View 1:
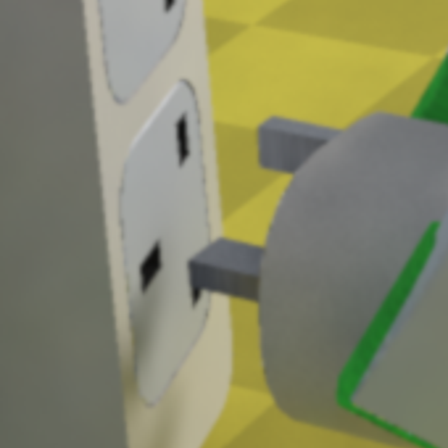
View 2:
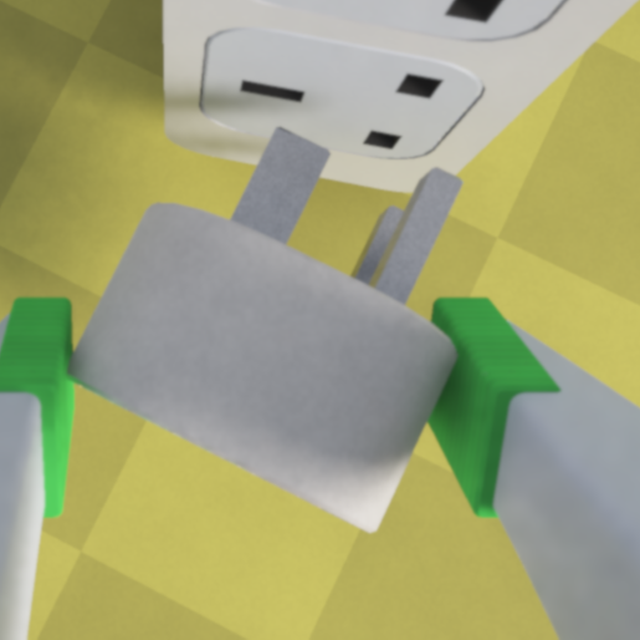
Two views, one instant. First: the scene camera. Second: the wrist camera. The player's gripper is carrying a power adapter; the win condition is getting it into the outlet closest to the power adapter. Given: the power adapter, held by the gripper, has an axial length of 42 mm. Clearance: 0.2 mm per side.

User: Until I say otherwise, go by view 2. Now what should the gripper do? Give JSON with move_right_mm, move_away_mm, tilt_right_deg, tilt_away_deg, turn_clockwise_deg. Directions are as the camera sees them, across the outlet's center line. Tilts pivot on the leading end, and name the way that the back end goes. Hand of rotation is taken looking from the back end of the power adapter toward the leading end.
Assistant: {"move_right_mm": -4.9, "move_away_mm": -2.2, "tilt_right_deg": 15, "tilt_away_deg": 1, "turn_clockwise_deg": -2}
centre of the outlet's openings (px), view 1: (168, 241)
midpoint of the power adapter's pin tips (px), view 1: (231, 239)
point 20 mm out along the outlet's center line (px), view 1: (307, 251)
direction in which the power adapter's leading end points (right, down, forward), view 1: [-0.84, -0.13, 0.52]
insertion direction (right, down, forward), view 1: [-0.95, -0.03, 0.31]
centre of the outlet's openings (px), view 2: (327, 101)
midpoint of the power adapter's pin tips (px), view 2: (353, 165)
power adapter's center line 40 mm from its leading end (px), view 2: (221, 437)
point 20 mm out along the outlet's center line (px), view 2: (300, 247)
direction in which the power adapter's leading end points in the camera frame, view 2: [0.45, -0.89, 0.10]
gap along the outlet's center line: 7 mm
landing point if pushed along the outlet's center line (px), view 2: (363, 113)
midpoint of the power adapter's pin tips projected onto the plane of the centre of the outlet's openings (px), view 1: (180, 235)
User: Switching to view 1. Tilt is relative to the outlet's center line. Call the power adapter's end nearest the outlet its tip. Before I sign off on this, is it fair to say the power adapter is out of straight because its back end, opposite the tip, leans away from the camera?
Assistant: No
